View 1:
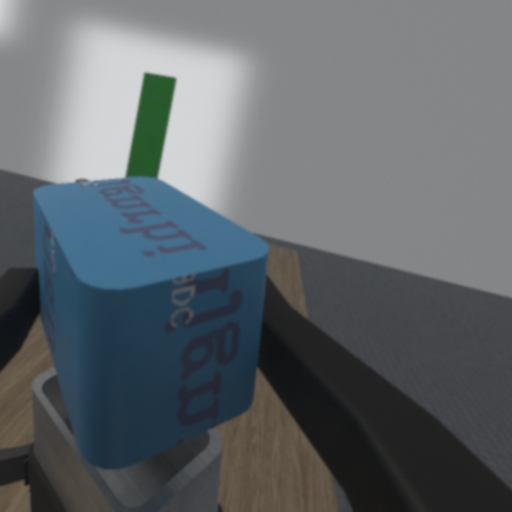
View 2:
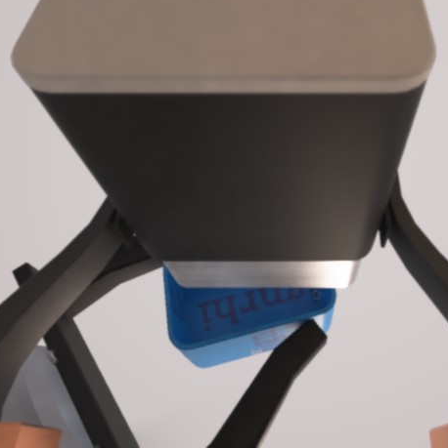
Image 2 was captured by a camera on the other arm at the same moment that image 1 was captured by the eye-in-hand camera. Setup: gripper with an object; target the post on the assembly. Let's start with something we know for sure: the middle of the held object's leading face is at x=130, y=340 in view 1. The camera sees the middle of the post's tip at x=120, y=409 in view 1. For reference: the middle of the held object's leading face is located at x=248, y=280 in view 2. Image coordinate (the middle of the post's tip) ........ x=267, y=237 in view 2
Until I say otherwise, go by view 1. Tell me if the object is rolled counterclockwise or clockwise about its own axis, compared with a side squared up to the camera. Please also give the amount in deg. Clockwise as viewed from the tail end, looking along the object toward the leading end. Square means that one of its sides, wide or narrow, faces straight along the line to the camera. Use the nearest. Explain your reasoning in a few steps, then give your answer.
Across its leading end, its midline runs from x=53, y=363 to x=195, y=320
Square to the camera, that would run from x=53, y=343 to x=204, y=337
So it's rolled about 22° counterclockwise
So: Counterclockwise, 22°

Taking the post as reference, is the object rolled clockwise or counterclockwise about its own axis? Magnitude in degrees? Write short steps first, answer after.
Across its leading end, its midline runs from x=53, y=363 to x=195, y=320
Matched to the post, that would run from x=60, y=376 to x=185, y=311
So it's rolled about 15° clockwise
So: Clockwise, 15°

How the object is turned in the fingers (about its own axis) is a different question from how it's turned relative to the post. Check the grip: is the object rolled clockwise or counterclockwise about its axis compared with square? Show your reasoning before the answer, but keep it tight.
Across its leading end, its midline runs from x=53, y=363 to x=195, y=320
Square in the fingers, that would run from x=54, y=340 to x=205, y=339
So it's rolled about 25° counterclockwise
So: Counterclockwise

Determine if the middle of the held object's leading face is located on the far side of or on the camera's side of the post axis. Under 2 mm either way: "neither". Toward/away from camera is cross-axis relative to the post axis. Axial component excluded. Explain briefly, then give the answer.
View 1: leading end at x=130, y=340, post at x=120, y=409
View 2: leading end at x=248, y=280, post at x=267, y=237
Let g be the gap along the axis, d the offset away from view 1's camera, and s the offset to the right in view 1
s ≈ 2.3 mm
In view 1 it looks 14.4 mm out along the axis: 0.71 g + 0.71 d - 0.01 s = 14.4
In view 2 it looks -9.2 mm across the axis (right is positive): 0.9 d - 0.43 s = -9.2
Solving: g = 29.4 mm, d = -9.1 mm
So: Camera's side

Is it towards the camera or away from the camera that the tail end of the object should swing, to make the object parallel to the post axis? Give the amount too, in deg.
0°

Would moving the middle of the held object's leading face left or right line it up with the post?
Left
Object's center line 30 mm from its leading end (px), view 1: x=133, y=227
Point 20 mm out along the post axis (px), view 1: x=121, y=348
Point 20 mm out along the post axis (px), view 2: x=271, y=261
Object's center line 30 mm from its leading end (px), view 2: x=255, y=304
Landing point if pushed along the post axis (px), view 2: x=238, y=247
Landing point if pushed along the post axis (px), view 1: x=128, y=437

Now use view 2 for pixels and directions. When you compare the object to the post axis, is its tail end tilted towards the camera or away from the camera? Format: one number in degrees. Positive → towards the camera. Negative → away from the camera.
0
